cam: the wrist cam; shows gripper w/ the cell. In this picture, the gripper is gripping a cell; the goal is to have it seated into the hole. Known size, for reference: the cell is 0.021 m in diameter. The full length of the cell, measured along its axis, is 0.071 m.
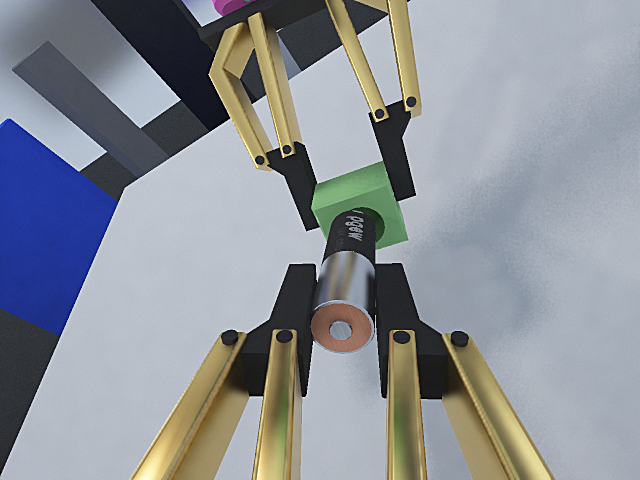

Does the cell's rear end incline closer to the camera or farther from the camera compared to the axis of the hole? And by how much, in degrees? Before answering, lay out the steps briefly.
If it were straight, the cell would be seen about 29° from end-on
It's seen about 26° from end-on
Its rear end leans 29 - 26 = 3° closer to the camera, so its tip points farther from the camera
Answer: closer, 3°
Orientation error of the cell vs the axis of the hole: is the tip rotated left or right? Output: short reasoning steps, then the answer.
Tip at (352, 231)
50 mm back along its center line: (345, 292)
If it were straight, that would be at (353, 299)
The difference has a component of 7.4 px left
At about 2.83 px/mm, that's 7.4 / 2.83 = 2.6 mm
Its rear end leans asin(2.6 / 50) = 3° that way, so its tip points right
Answer: right
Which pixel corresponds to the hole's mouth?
(361, 227)
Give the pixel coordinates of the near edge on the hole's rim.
(361, 207)
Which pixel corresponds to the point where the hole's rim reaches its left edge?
(338, 228)
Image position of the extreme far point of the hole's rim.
(362, 247)
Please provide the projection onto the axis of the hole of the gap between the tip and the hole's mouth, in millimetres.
3.2 mm
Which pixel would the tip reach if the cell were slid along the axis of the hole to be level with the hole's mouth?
(352, 227)
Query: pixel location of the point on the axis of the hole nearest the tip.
(361, 231)
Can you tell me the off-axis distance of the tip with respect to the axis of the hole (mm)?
4.1 mm
